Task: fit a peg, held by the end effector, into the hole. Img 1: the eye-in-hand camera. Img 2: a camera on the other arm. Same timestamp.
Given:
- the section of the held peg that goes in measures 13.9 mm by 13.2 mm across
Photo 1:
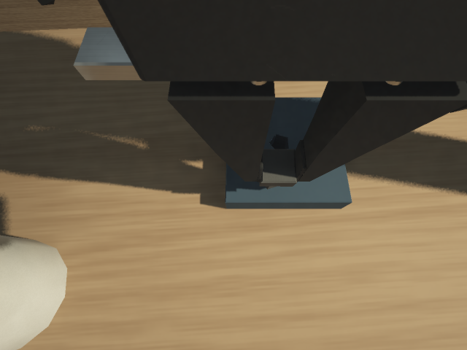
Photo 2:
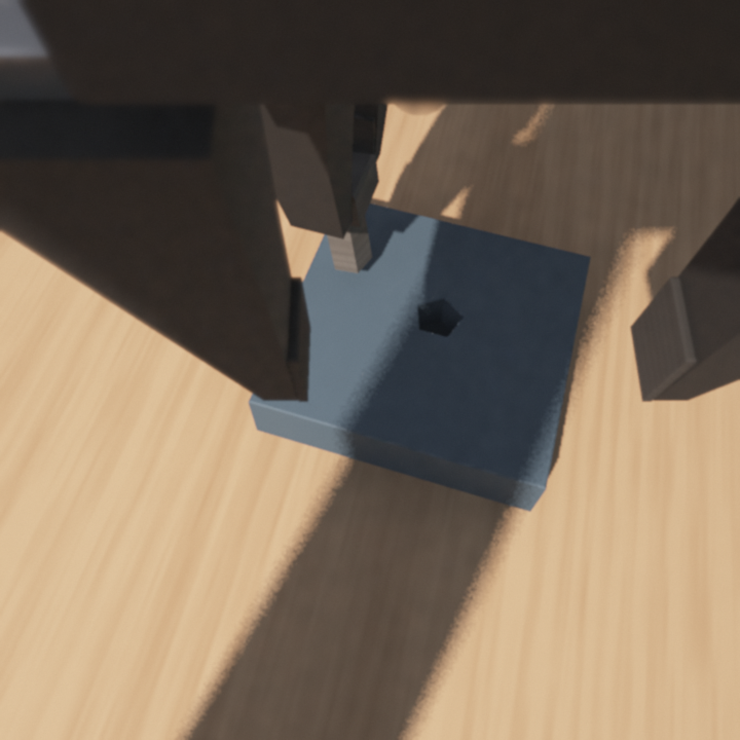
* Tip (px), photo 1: (269, 180)
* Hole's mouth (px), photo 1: (279, 142)
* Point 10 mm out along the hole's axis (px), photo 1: (281, 136)
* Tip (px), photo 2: (351, 258)
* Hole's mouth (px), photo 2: (438, 316)
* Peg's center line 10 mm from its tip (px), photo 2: (347, 239)
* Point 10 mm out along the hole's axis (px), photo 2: (441, 300)
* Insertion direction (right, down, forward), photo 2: [-0.01, 0.50, 0.87]
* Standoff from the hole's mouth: 6.1 mm
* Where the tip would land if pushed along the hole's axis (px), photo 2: (351, 269)
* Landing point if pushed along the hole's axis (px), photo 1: (269, 182)

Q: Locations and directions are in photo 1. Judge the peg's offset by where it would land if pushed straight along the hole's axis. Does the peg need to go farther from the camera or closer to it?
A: Farther from the camera, by 36.9 mm.

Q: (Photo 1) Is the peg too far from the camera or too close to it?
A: Too close to the camera, by 36.9 mm.

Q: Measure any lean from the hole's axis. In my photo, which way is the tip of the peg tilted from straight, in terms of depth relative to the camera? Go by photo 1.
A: Away from the camera

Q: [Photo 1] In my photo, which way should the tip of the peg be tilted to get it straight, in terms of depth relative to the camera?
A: Toward the camera

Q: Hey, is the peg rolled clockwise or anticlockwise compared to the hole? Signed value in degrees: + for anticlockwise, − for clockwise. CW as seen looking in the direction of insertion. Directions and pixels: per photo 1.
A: 0

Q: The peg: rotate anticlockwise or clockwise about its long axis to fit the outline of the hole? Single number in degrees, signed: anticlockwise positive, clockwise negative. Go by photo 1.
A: 0

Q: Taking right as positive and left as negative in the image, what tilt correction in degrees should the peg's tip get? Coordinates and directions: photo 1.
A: 3°

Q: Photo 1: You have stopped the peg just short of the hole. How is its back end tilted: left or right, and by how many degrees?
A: Right, 3°

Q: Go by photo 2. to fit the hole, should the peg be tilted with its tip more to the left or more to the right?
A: left
